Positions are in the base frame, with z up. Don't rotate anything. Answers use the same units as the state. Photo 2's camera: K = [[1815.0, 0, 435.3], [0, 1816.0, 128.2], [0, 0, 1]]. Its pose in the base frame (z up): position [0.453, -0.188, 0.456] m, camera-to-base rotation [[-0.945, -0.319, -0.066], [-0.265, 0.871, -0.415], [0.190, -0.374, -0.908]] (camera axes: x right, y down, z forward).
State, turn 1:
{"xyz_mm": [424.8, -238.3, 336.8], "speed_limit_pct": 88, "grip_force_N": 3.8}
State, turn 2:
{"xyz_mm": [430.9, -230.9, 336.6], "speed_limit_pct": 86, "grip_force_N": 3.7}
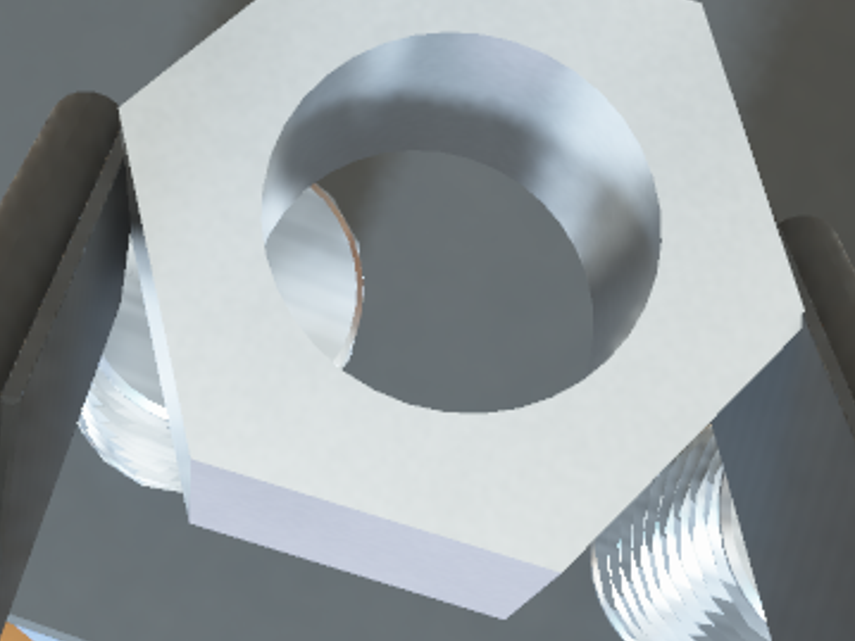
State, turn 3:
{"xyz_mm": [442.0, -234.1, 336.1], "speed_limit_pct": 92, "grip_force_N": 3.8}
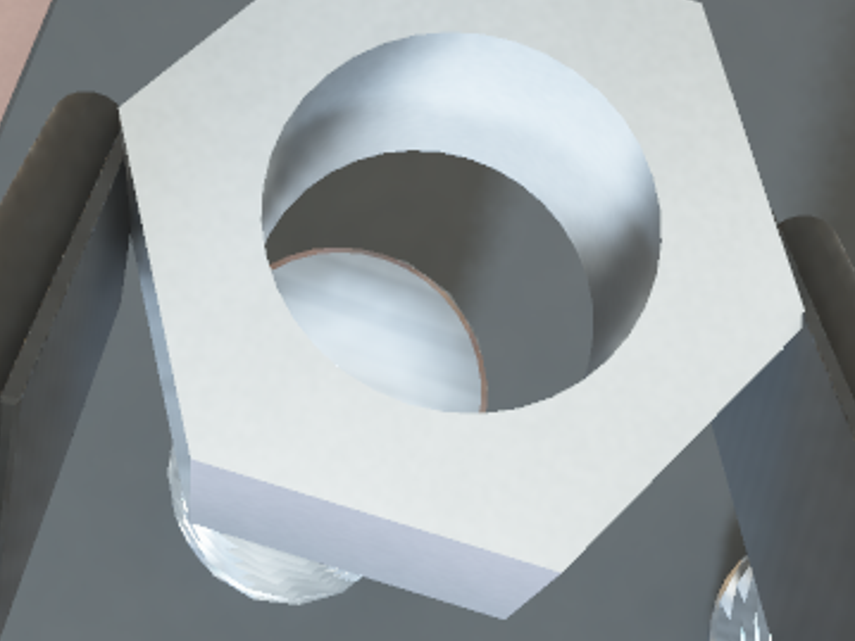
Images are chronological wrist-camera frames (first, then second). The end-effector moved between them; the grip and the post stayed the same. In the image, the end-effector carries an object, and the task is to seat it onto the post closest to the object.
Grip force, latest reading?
3.8 N

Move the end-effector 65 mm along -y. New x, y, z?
[442.0, -299.1, 336.1]
